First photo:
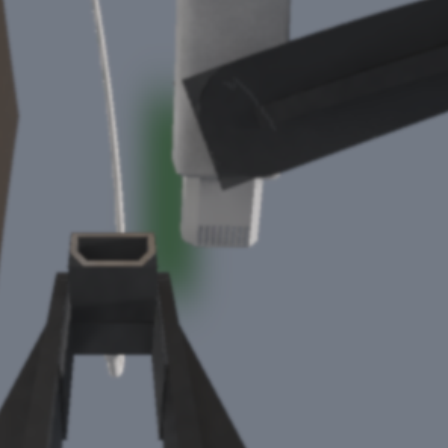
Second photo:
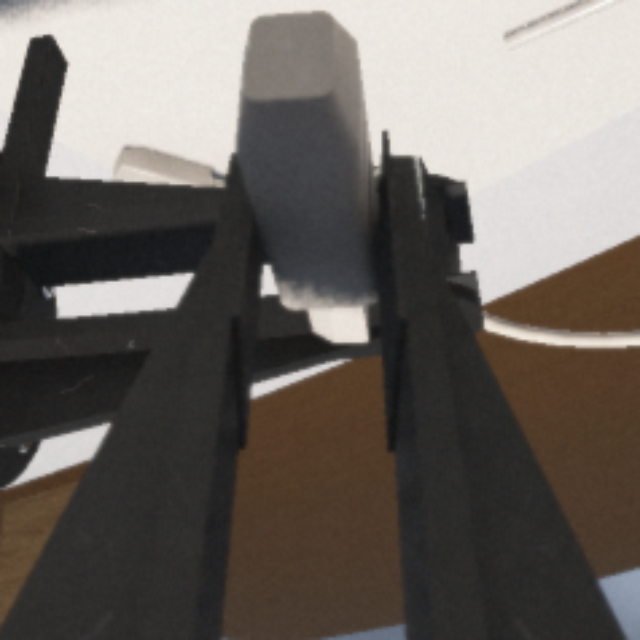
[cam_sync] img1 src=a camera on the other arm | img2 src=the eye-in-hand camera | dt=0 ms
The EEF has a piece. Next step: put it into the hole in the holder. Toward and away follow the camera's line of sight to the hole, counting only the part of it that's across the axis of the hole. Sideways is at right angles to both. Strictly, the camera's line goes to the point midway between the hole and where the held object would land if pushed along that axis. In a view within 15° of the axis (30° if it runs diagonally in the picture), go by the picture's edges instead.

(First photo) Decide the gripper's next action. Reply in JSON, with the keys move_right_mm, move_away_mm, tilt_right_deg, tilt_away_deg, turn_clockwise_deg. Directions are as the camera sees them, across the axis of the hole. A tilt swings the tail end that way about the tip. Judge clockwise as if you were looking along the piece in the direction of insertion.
{"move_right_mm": -19.3, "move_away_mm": 3.8, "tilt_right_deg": 1, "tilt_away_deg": -14, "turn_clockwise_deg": -2}

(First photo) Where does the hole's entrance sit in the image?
(112, 248)

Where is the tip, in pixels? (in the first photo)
(219, 239)

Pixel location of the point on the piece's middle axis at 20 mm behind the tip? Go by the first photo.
(226, 126)

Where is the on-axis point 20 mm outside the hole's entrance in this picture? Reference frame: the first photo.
(112, 153)

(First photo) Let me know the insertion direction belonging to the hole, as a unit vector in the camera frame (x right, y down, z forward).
[0.00, 0.80, 0.60]

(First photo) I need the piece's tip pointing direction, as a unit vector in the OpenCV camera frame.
[0.00, 0.92, 0.40]

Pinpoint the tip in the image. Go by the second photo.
(341, 301)

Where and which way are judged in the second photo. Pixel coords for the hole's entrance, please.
(390, 206)

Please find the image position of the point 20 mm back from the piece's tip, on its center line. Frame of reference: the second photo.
(324, 220)

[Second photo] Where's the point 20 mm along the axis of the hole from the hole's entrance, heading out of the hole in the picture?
(346, 127)

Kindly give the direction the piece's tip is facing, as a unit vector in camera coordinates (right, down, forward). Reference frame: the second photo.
[0.11, 0.64, 0.76]

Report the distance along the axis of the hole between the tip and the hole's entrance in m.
0.0064 m

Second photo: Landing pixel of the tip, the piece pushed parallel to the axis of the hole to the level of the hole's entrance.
(356, 322)

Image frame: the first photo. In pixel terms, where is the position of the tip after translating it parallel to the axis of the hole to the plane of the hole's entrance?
(215, 268)

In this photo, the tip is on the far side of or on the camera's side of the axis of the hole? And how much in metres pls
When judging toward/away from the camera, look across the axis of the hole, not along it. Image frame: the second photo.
0.0145 m to the camera's side

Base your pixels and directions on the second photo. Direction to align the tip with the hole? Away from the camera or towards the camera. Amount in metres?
0.0145 m away

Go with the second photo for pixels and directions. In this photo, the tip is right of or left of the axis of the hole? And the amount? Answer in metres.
0.0132 m left

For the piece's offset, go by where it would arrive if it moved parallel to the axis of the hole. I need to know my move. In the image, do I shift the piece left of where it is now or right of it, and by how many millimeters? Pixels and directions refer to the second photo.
Right of it, 13.2 mm
